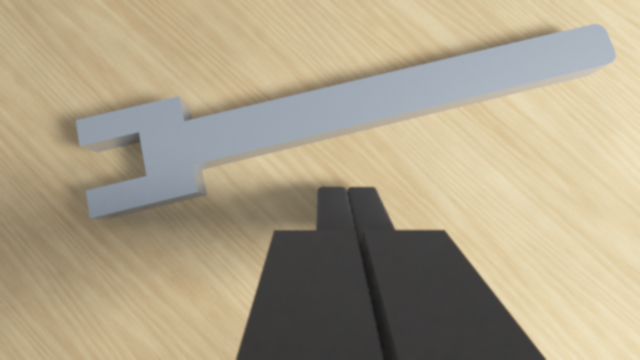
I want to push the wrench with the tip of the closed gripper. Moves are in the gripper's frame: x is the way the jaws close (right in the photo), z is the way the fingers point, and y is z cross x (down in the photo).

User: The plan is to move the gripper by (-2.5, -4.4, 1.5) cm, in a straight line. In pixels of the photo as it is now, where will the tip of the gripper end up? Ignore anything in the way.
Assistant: (283, 90)

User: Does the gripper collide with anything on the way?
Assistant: Yes.

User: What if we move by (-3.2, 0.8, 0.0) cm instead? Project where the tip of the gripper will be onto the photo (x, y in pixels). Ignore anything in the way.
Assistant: (266, 224)
